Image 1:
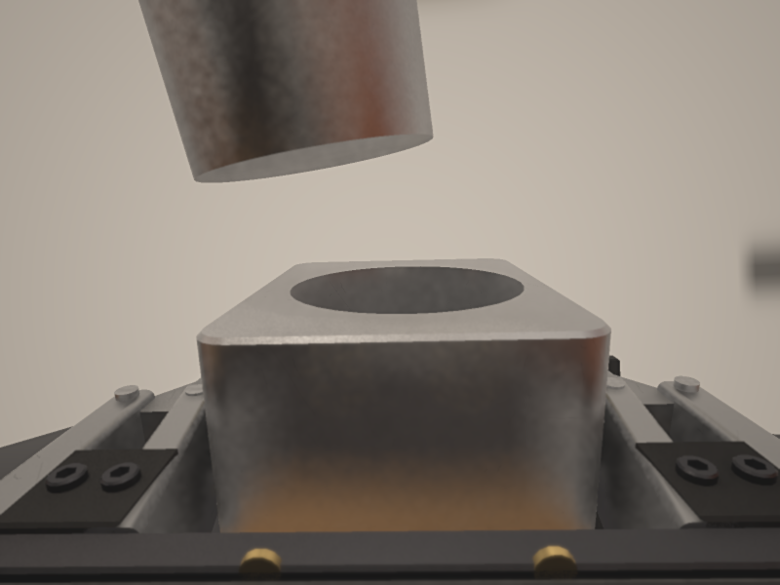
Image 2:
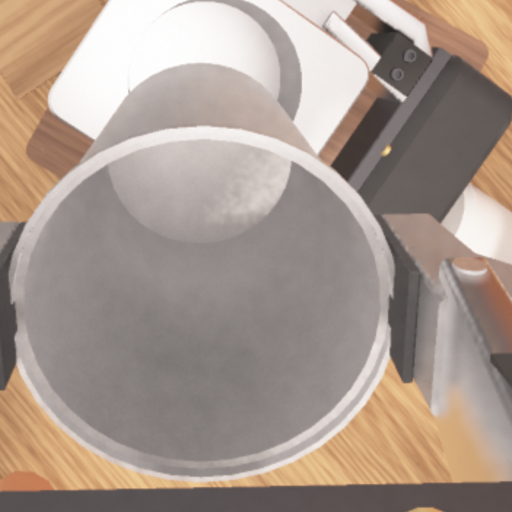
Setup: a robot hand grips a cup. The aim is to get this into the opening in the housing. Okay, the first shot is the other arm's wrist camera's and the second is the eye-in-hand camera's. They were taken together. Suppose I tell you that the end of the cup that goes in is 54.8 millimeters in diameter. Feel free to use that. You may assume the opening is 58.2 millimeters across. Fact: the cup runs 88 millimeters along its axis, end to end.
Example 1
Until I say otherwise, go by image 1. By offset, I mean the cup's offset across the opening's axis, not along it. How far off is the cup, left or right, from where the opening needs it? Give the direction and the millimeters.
20.4 mm left

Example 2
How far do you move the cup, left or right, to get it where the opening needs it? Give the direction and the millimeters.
20.4 mm right

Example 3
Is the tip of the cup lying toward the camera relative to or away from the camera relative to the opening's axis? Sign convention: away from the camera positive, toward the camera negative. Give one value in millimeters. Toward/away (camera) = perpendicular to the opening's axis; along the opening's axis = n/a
-2.2

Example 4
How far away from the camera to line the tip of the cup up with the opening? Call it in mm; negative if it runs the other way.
+2.2

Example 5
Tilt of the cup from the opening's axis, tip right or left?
Right
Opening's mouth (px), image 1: x=405, y=284
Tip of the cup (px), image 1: x=317, y=160
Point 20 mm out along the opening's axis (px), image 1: x=404, y=204
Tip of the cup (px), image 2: x=199, y=156
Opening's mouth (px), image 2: x=215, y=84
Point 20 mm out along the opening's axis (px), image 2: x=223, y=88
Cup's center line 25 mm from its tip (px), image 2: x=200, y=186
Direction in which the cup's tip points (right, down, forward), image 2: [-0.01, -0.26, 0.97]
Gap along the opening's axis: 30.7 mm
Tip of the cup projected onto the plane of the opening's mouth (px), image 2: x=191, y=141
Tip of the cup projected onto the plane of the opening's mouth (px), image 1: x=324, y=289

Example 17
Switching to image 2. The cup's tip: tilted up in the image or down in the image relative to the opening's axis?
Up

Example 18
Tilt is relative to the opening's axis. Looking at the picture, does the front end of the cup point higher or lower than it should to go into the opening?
higher
